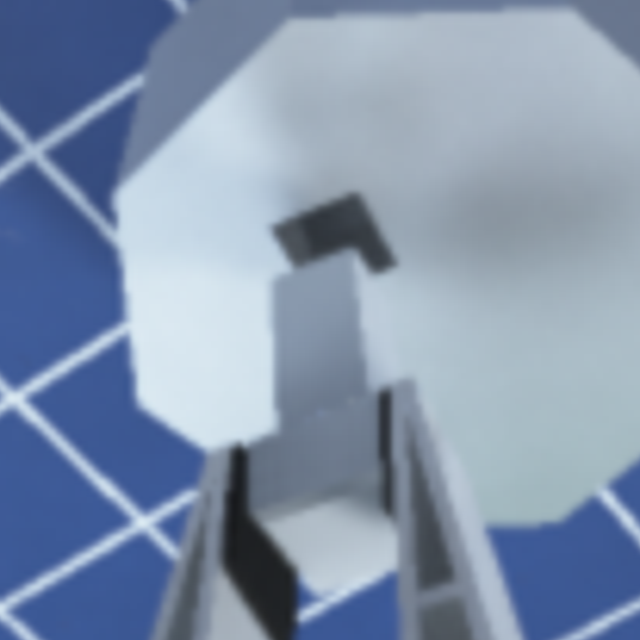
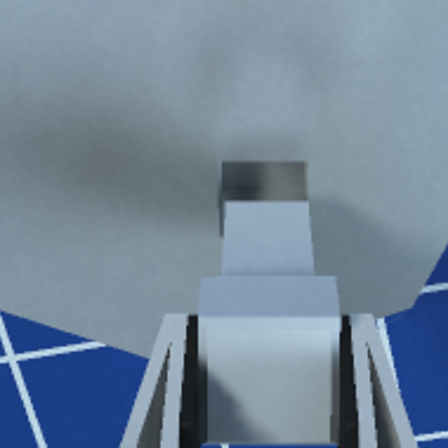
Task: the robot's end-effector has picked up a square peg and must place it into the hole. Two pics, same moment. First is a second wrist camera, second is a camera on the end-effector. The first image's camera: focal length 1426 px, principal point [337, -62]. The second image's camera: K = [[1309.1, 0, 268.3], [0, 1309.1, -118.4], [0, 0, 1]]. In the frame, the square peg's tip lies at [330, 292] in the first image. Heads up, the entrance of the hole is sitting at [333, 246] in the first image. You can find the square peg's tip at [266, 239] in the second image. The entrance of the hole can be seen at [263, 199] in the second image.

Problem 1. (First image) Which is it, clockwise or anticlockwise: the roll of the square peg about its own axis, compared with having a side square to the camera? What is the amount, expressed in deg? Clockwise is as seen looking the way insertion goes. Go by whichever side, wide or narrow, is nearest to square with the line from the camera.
Anticlockwise, 21 deg

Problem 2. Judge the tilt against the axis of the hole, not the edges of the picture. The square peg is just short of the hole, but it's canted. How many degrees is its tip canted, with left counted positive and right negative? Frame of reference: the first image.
+4°

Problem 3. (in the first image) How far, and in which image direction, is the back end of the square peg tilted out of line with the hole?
4° to the right

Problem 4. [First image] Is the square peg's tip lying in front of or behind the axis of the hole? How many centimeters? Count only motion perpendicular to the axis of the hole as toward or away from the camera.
Behind, 0.03 cm

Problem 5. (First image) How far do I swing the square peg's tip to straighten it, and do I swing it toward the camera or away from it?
9°, away from the camera

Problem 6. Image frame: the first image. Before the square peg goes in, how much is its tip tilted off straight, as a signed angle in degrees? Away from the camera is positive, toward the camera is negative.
-9°
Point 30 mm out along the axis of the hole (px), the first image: [334, 408]
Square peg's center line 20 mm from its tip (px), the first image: [342, 426]
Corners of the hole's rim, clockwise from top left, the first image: [268, 226], [358, 190], [398, 266], [310, 300]
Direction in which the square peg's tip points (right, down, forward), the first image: [-0.07, -0.53, 0.84]
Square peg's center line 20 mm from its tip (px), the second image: [268, 318]
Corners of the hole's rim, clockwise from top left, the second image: [217, 161], [308, 161], [307, 236], [219, 236]
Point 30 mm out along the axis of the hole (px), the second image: [262, 348]
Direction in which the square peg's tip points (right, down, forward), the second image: [-0.01, -0.20, 0.98]
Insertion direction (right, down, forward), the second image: [0.00, -0.37, 0.93]
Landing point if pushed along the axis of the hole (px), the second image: [267, 199]
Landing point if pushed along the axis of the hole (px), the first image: [330, 248]

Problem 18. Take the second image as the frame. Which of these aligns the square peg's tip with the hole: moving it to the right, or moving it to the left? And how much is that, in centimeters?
Left, 0.05 cm
